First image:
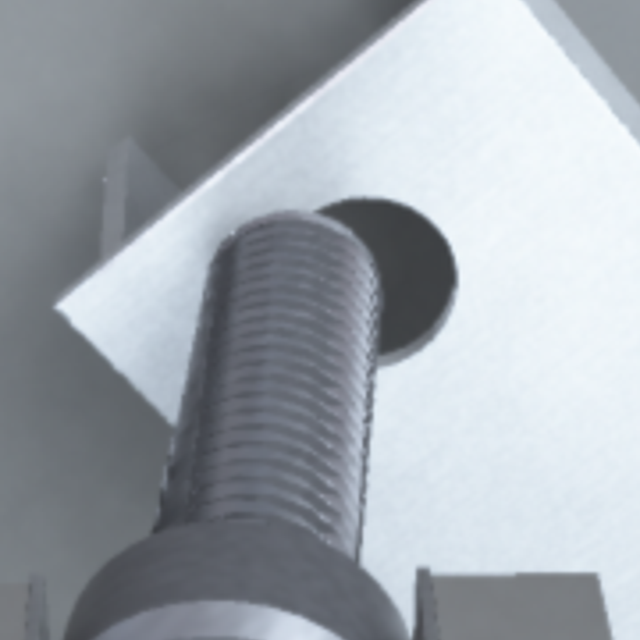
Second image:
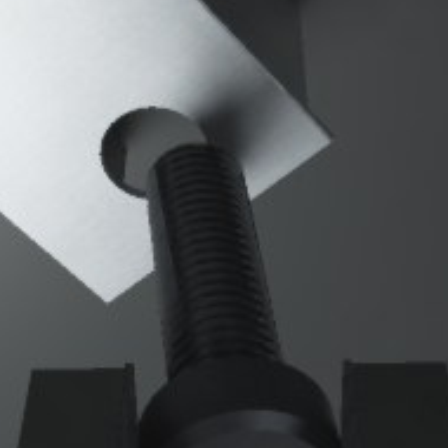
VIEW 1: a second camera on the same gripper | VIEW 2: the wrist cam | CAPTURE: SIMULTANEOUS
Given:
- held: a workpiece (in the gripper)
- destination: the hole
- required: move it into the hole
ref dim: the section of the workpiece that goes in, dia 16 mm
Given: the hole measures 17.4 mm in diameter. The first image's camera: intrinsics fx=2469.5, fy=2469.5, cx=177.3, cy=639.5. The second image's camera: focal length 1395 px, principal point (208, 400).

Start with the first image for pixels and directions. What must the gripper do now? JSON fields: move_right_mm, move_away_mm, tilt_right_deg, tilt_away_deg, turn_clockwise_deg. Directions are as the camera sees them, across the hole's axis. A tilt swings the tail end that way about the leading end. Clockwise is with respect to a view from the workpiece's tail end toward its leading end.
{"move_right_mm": 6.2, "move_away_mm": 3.0, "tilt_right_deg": 6, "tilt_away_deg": -1, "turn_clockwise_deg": 0}
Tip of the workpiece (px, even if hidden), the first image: (294, 287)
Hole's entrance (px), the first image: (363, 285)
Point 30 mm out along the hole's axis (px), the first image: (386, 439)
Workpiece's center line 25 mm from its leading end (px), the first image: (274, 425)
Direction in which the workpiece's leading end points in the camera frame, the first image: [0.10, -0.56, 0.82]
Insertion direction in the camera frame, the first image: [0.00, -0.54, 0.84]
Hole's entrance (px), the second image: (154, 154)
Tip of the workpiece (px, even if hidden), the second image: (195, 184)
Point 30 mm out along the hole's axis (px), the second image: (145, 267)
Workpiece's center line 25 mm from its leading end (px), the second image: (209, 275)
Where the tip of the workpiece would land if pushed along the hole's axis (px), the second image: (195, 166)
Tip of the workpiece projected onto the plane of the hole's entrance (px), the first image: (292, 264)
